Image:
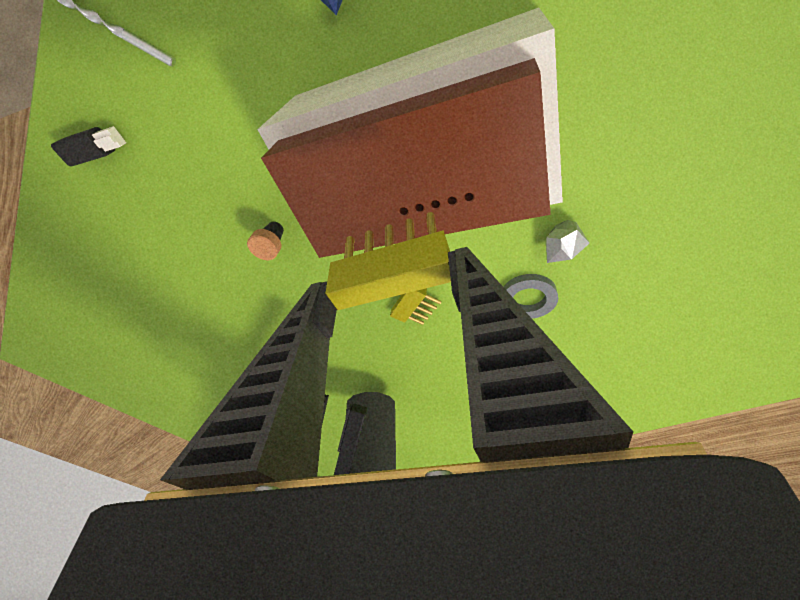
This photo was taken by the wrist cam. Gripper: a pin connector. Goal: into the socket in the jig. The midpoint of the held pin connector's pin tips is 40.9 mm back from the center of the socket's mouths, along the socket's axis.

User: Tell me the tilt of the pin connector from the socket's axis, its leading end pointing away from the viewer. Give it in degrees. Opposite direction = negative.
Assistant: -1
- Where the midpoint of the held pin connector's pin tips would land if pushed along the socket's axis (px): [405, 177]
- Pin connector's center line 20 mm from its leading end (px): [389, 263]

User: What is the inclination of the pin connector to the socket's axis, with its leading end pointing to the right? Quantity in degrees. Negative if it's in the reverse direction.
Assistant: -11

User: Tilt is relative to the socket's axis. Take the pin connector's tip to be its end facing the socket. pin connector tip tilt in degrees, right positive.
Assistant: -11
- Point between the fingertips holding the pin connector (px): [389, 276]
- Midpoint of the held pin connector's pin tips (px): [389, 227]

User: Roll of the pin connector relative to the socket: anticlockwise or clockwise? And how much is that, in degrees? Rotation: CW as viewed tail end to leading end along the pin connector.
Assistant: 0°

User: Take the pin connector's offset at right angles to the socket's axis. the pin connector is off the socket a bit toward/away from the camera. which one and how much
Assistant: toward, 10.0 mm

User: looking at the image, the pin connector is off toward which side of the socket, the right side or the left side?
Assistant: the left side

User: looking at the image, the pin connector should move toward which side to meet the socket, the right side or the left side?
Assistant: the right side
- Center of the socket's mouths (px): [435, 204]
